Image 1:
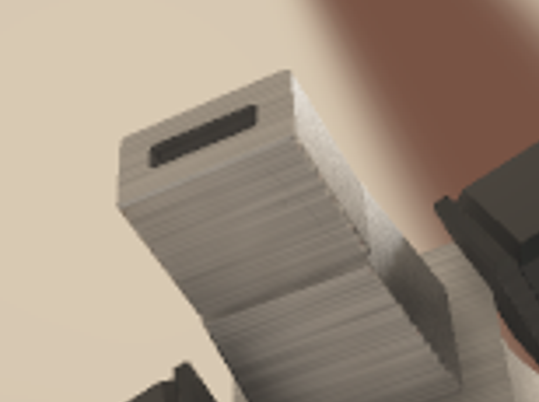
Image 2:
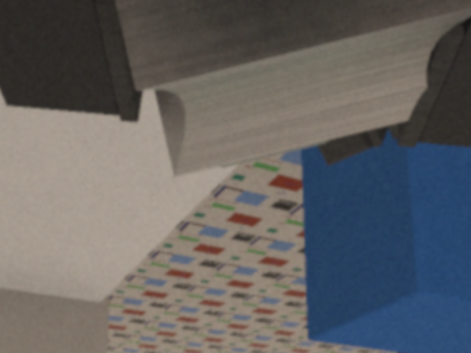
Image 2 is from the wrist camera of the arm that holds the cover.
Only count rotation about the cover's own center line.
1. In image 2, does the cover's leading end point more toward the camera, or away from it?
away
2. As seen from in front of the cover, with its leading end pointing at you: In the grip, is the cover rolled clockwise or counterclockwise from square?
clockwise
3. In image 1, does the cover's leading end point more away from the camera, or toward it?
toward
